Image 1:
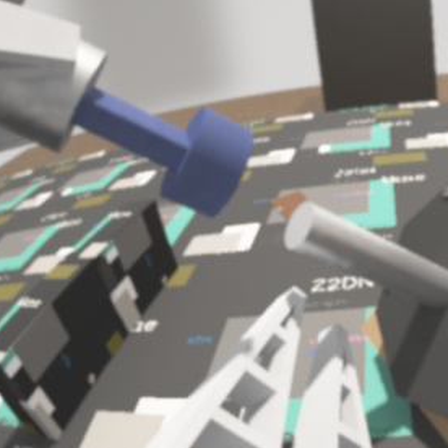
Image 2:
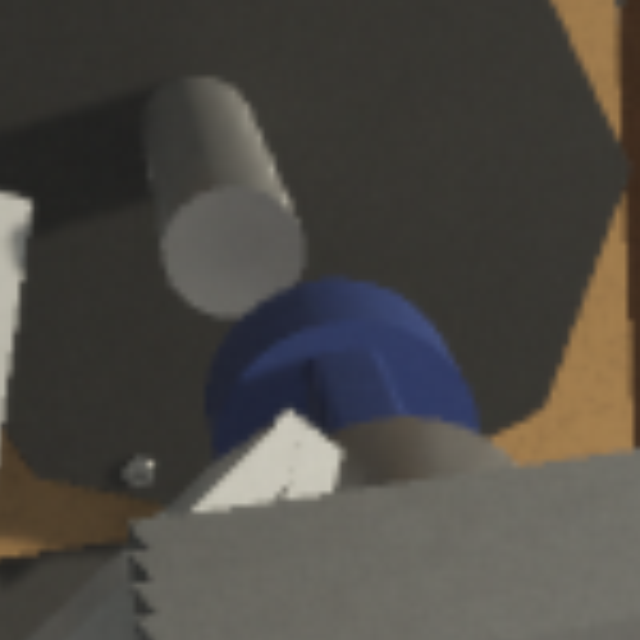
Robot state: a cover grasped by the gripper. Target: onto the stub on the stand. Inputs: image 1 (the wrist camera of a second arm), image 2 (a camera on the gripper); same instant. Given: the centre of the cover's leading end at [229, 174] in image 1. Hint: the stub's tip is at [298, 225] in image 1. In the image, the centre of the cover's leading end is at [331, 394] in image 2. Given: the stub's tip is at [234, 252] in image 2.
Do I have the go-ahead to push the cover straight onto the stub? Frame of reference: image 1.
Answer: No. Shift the cover 4.4 mm toward the bottom of the picture and 8.3 mm further from the camera. Then slide it straight on.

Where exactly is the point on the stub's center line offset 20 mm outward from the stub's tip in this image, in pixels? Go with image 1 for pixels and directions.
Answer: [237, 197]

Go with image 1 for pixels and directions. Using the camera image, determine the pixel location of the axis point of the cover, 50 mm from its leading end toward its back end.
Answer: [43, 84]

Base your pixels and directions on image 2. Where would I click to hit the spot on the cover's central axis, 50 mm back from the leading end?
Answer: [416, 621]

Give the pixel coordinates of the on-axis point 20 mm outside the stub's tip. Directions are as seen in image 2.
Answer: [251, 308]

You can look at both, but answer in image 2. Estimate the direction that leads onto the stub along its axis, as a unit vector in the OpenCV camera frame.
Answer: [-0.35, -0.30, 0.89]

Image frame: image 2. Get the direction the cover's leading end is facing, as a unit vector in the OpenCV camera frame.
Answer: [-0.35, -0.30, 0.89]

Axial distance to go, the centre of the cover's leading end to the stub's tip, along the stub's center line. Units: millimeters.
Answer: 27.0 mm

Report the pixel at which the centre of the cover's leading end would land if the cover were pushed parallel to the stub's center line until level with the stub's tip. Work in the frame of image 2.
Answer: [300, 310]

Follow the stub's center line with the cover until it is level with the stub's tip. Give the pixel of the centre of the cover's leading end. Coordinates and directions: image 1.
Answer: [317, 216]

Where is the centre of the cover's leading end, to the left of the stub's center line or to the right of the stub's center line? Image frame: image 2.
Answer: Right

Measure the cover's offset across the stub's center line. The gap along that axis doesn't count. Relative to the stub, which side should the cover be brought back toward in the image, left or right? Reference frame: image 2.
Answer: Left
